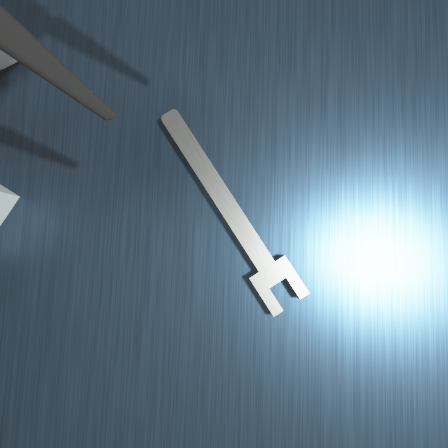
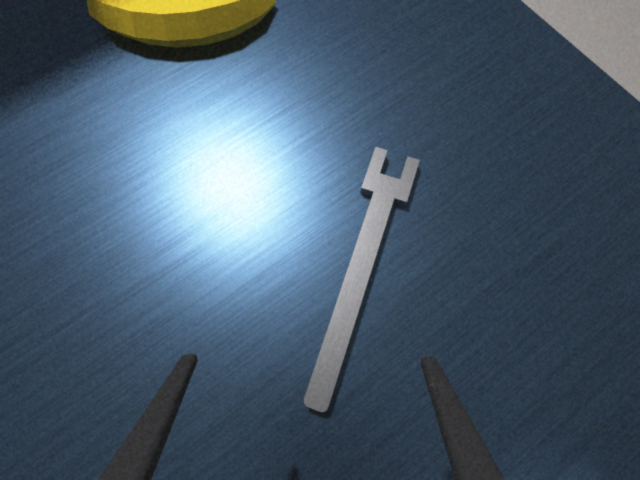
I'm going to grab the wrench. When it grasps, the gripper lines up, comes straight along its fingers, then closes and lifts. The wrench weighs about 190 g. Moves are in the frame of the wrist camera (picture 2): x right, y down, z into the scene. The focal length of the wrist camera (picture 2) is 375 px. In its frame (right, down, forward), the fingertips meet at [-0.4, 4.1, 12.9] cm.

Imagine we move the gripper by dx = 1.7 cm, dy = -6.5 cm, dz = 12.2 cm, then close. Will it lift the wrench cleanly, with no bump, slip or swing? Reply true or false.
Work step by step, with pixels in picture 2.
Open fingertips: [282, 203] and [397, 204]
Their height above the table: 0.6 cm
Way in: clear.
The fingers overlap it by 0.7 cm from their tips.
Width at the pads: 1.4 cm
Once gripped, the pads press on it about 10° from head-on.
Weight: about 190 g
Center of mass: [363, 258]
The pads can hold that.
Answer: true

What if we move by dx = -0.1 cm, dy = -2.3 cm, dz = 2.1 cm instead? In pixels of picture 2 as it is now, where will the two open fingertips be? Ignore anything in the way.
[211, 284] and [403, 286]

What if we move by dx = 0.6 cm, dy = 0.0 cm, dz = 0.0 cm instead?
[213, 358] and [436, 360]
